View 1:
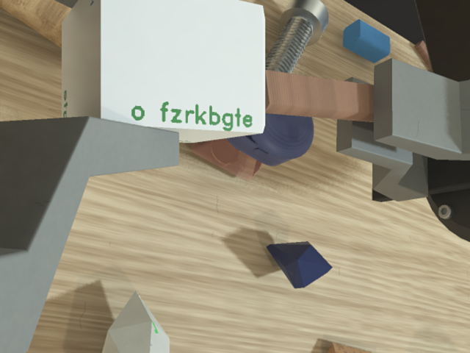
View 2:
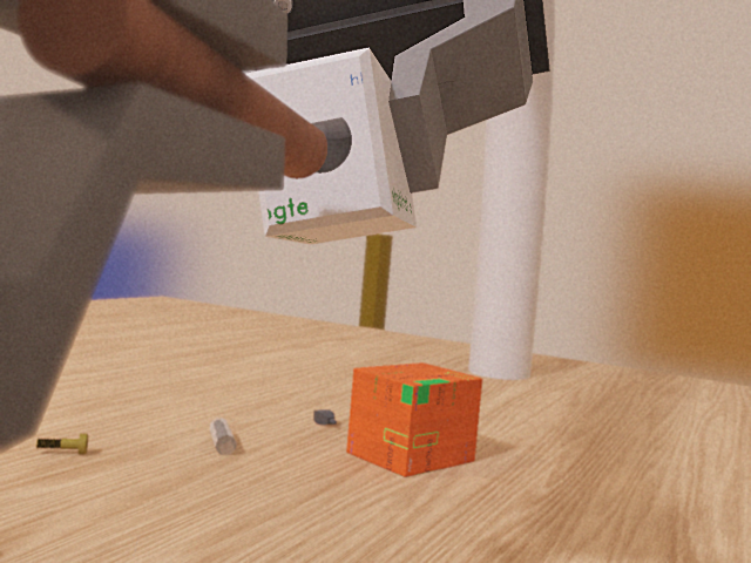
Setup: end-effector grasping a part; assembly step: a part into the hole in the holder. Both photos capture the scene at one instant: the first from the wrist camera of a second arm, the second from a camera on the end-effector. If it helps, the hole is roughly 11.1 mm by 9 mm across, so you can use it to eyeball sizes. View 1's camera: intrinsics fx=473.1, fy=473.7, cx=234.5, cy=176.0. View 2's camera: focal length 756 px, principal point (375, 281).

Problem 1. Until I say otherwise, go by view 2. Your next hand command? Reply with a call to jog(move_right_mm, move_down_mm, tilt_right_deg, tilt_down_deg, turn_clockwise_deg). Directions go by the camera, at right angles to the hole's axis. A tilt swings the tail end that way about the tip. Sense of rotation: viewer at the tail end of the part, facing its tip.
jog(1.1, -3.0, 0, 0, -12)

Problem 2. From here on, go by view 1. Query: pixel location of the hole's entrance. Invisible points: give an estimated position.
(229, 77)

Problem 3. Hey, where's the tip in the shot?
(260, 91)

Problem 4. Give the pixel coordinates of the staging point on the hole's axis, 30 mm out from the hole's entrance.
(334, 90)

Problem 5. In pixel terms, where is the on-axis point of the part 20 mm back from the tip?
(326, 98)

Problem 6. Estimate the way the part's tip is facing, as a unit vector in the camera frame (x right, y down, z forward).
[-0.86, 0.00, -0.52]

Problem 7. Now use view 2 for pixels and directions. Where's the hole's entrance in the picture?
(320, 141)

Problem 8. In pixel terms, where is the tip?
(298, 148)

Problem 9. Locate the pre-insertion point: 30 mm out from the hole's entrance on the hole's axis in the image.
(262, 100)

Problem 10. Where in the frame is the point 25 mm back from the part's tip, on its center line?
(241, 115)

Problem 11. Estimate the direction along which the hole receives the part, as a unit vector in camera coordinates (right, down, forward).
[0.19, 0.00, 0.98]

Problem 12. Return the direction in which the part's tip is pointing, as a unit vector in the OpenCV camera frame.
[0.19, 0.00, 0.98]

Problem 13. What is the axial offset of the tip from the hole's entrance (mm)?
10

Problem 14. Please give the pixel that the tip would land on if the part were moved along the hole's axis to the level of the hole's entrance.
(315, 158)

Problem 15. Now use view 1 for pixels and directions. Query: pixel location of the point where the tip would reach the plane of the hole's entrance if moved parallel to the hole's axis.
(222, 86)

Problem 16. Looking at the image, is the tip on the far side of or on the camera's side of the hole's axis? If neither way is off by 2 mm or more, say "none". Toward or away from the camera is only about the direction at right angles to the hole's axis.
far side

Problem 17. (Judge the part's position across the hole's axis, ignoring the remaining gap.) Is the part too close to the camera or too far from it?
Too far
